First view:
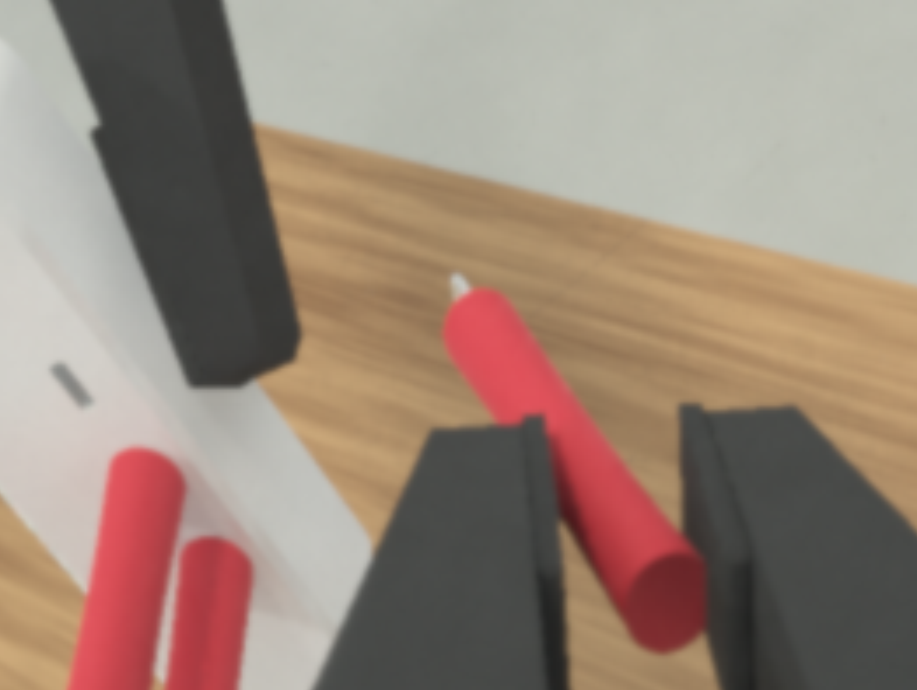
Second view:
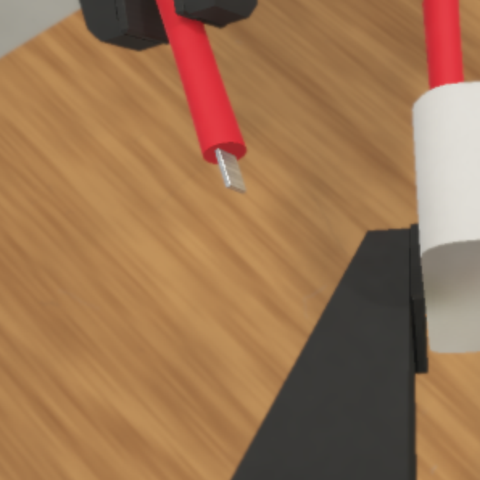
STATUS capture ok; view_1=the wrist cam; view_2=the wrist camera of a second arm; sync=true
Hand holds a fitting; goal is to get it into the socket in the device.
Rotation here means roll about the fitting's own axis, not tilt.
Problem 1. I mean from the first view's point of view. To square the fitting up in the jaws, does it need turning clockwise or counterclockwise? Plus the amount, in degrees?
Clockwise, 4.8°
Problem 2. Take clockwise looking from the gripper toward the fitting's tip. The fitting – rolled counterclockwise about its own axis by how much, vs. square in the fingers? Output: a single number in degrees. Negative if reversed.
4.8
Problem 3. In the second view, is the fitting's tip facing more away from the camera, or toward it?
Toward
